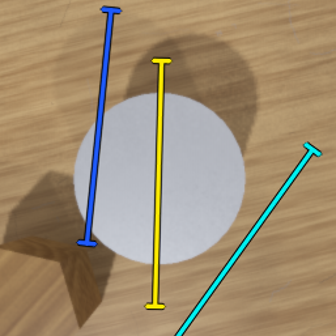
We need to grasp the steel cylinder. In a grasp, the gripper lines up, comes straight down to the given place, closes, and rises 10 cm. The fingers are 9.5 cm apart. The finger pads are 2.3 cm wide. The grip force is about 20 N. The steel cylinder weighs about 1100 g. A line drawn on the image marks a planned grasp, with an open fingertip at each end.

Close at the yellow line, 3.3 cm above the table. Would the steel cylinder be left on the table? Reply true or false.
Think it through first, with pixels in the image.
Open fingertips: (155, 306) and (161, 60)
Way in: clear.
The fingers overlap it by 2.0 cm from their tips.
Width at the pads: 5.8 cm
Once gripped, the pads press on it head-on.
Weight: about 1100 g
Center of mass: (163, 180), 0.2 cm horizontally from the middle of where it's gripped
The pads can hold that.
Answer: false
